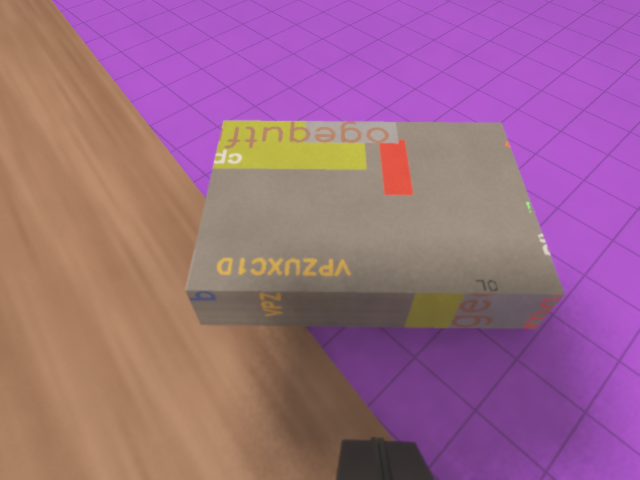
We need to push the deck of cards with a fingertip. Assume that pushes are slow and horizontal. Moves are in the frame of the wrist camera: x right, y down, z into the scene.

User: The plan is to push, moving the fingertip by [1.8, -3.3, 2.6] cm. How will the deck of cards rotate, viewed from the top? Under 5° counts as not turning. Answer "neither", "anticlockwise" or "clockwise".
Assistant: anticlockwise

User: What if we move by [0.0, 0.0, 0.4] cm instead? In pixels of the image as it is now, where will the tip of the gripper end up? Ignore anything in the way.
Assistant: [373, 445]
